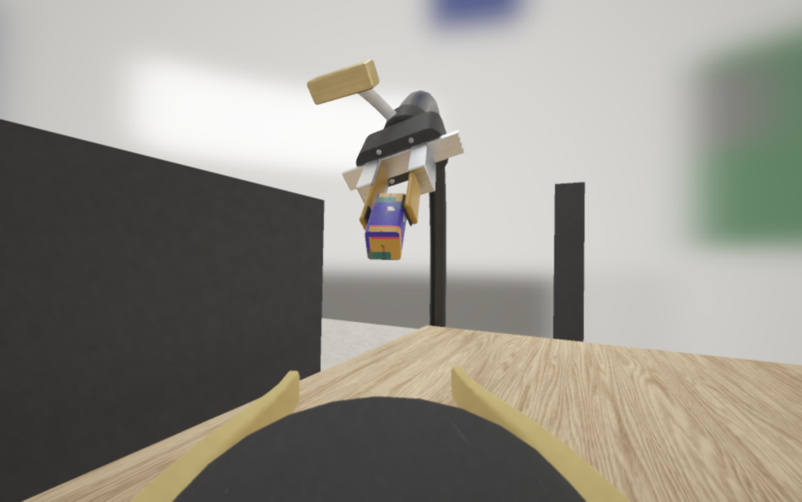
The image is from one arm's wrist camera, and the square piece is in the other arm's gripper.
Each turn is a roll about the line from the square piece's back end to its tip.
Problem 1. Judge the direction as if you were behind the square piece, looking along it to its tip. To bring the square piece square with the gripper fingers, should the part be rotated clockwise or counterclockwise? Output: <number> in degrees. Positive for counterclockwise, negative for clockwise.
-19
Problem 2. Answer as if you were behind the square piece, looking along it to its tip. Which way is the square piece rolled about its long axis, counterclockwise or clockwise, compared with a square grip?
counterclockwise
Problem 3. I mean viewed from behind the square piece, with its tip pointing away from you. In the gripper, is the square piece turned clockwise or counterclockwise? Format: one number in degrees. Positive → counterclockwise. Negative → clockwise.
19
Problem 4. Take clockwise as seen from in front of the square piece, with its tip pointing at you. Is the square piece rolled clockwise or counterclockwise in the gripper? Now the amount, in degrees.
clockwise, 19°
